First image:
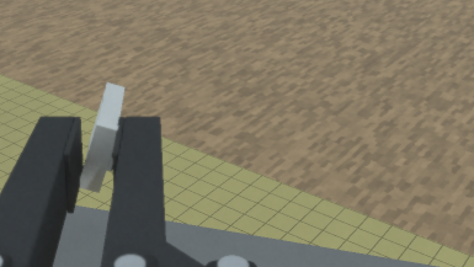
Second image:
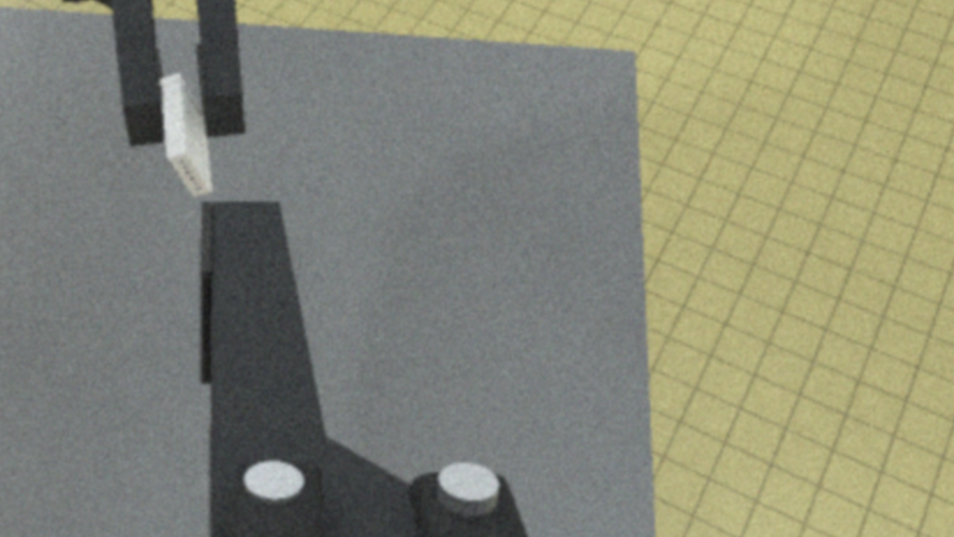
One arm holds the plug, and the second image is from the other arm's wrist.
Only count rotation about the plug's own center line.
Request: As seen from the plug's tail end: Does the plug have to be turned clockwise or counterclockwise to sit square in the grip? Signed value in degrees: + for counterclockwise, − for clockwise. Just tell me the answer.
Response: 17

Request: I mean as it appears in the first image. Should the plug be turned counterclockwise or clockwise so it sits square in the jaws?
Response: counterclockwise

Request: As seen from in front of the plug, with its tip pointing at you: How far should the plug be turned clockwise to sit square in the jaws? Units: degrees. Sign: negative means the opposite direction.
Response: 17

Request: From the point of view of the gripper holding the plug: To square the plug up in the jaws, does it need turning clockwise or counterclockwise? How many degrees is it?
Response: 17 degrees counterclockwise
